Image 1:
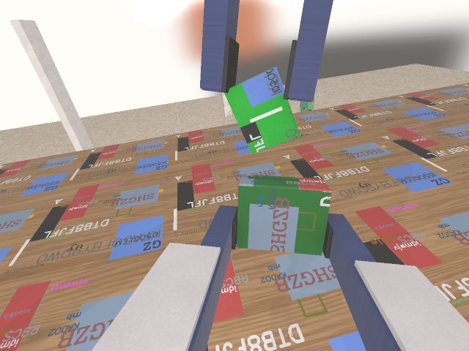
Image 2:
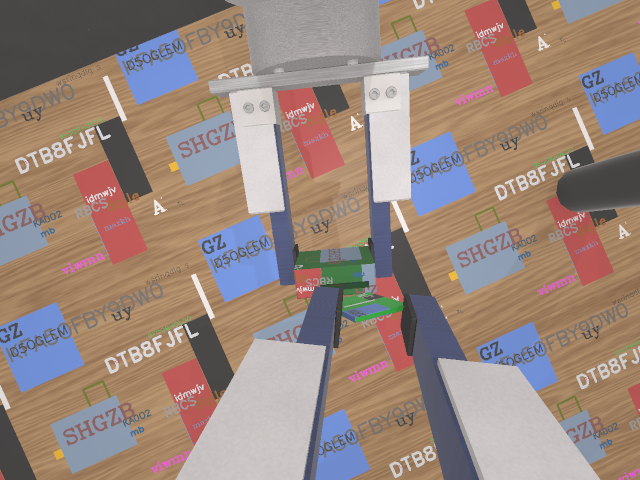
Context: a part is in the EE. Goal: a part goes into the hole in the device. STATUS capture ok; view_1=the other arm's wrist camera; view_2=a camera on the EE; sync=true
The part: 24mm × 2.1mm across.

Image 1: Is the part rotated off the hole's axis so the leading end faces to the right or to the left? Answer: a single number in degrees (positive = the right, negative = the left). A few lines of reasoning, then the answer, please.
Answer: Leading end at (275, 144)
30 mm back along its center line: (251, 83)
If it were straight, that would be at (280, 76)
The difference has a component of 28.2 px to the left
At about 2.34 px/mm, that's 28.2 / 2.34 = 12.1 mm
Its back end leans asin(12.1 / 30) = 24° that way, so its leading end points to the right
Final answer: 24

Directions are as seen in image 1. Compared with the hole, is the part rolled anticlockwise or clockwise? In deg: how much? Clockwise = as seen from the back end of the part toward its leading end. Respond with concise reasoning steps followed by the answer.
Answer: Across its leading end, its midline runs from (252, 153) to (300, 135)
Matched to the hole, that would run from (252, 153) to (300, 135)
So it's rolled about 0°
Final answer: 0 degrees

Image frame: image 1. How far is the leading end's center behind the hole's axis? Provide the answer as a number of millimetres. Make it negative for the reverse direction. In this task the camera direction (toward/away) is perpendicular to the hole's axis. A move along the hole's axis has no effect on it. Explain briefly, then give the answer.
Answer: Image 1: leading end at (275, 144), hole at (273, 178)
Image 2: leading end at (346, 299), hole at (344, 286)
Let g be the gap along the axis, d the offset away from image 1's camera, and s the offset to the right in image 1
s ≈ -0.4 mm
In image 1 it looks 16.3 mm out along the axis: 0.95 g + 0.32 d = 16.3
In image 2 it looks 6.2 mm out along the axis: 0.38 g + 0.92 d - 0.05 s = 6.2
Solving: g = 17.3 mm, d = -0.4 mm
Final answer: -0.4

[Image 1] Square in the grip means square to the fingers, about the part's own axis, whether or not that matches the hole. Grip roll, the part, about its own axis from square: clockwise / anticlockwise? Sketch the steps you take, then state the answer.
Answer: Across its leading end, its midline runs from (252, 153) to (300, 135)
Square in the fingers, that would run from (252, 150) to (300, 137)
So it's rolled about 13° anticlockwise
Final answer: anticlockwise

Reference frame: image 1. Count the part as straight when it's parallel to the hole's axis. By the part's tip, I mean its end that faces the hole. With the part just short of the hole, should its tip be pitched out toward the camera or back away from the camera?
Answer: Out toward the camera

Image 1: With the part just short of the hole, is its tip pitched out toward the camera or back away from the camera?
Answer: Back away from the camera
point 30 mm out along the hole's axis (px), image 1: (278, 117)
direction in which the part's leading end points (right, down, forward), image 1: [0.41, 0.81, 0.42]
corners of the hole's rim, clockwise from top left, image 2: (319, 284), (368, 280), (369, 287), (320, 291)
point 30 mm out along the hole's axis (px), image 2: (347, 312)
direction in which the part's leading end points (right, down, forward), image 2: [-0.36, -0.01, 0.93]
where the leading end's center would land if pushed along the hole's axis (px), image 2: (345, 285)
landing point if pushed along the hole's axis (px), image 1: (272, 179)
